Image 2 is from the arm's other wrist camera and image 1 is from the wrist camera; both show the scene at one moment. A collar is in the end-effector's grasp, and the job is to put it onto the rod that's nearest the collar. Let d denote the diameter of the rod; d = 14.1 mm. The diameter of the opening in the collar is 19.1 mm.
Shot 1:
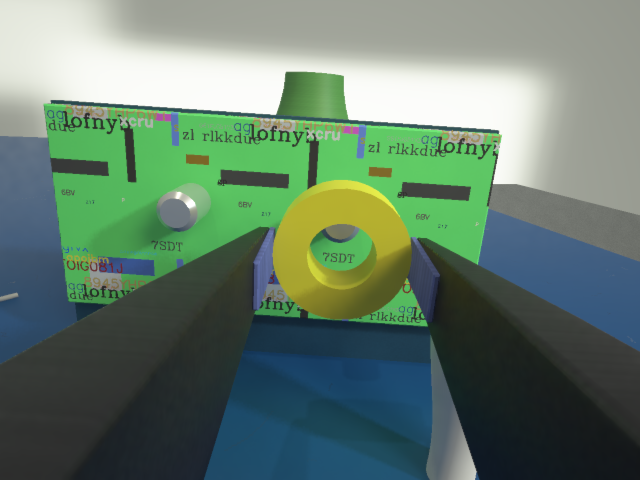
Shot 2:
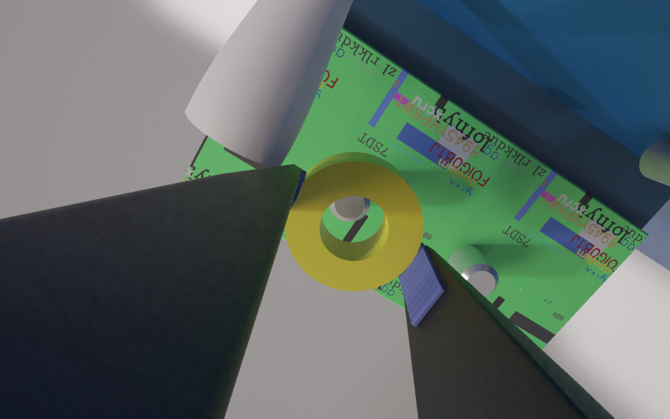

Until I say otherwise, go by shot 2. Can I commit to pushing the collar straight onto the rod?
Yes. It's lined up and straight, so guide it straight on.
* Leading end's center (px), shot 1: x=340, y=241
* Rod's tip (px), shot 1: x=340, y=224
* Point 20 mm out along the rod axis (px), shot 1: x=341, y=243
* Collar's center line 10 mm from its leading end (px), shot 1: x=341, y=252
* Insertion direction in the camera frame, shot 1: [0.02, -0.30, 0.95]
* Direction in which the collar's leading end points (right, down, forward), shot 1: [0.03, -0.30, 0.95]
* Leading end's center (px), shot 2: x=352, y=213
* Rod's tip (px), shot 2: x=349, y=204
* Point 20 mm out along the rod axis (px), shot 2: x=350, y=223
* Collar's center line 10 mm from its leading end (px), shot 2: x=353, y=224
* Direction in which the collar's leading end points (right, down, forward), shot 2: [0.03, -0.31, 0.95]
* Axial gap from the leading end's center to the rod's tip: 14.1 mm
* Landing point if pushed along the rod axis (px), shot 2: x=352, y=200
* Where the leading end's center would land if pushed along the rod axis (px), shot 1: x=339, y=228
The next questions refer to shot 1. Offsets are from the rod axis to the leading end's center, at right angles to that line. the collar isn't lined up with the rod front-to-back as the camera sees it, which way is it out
back, away from the camera
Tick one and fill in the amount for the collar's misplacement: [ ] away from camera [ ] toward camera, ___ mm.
Away from camera, 1.5 mm
